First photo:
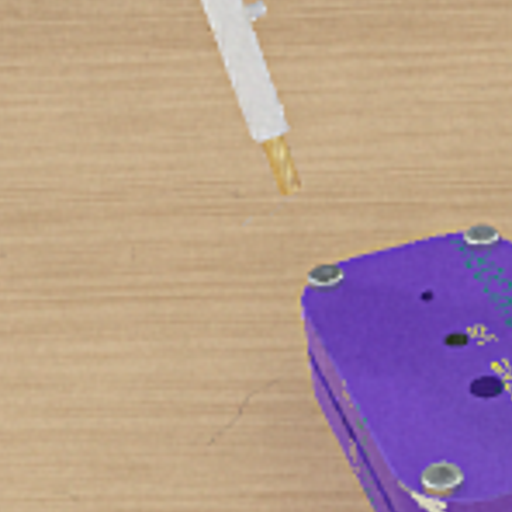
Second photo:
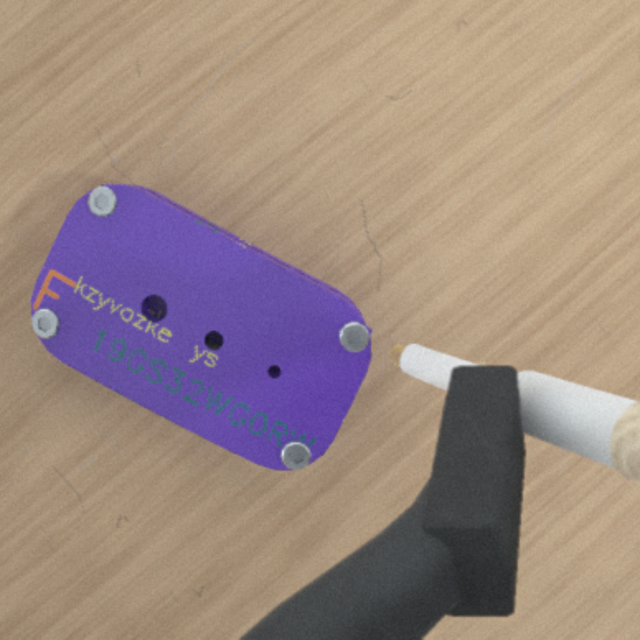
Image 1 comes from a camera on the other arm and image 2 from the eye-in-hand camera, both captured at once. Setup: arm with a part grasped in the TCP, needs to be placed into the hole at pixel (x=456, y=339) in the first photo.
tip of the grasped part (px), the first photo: (291, 191)
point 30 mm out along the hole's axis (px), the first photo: (441, 164)
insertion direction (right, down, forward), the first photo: [0.08, 0.81, 0.59]
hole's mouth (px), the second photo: (213, 340)
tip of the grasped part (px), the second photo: (397, 354)
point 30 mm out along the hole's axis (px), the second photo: (195, 367)
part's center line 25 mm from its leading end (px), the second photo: (467, 380)
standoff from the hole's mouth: 13.3 mm
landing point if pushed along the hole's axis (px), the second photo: (391, 343)
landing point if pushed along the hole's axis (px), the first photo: (301, 263)
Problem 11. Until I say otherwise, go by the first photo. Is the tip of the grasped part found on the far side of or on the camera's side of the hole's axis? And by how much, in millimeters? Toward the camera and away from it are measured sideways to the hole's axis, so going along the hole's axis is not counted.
26.2 mm to the far side
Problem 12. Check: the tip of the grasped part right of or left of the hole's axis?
left
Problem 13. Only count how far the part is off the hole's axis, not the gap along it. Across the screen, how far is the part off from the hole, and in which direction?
22.4 mm to the left
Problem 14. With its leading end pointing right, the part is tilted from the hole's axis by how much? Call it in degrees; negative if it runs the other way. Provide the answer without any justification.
13
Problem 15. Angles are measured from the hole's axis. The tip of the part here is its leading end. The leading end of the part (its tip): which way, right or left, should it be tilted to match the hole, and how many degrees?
Left, 13°
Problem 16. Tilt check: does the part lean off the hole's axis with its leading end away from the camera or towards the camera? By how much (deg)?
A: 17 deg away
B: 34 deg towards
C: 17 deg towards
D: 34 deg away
C
